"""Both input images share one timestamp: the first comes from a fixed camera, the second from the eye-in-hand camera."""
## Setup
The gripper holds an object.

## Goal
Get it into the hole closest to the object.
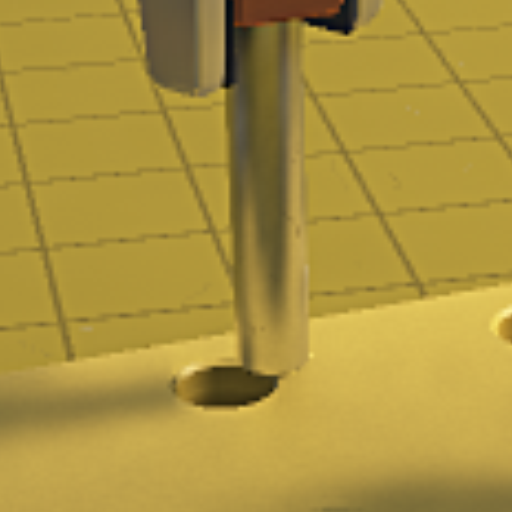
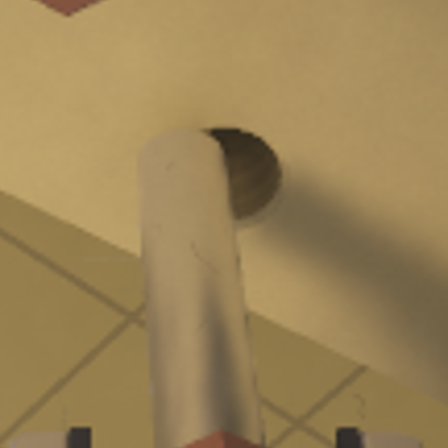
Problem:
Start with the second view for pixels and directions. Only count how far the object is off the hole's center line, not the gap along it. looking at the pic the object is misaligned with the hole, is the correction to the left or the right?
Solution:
to the right

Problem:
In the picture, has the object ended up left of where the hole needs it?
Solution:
Yes

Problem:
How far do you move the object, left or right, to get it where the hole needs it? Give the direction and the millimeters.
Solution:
3.7 mm right

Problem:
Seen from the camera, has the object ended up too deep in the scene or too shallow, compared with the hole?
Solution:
Too shallow

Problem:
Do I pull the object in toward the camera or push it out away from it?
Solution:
Push it out away from the camera, 4.1 mm.
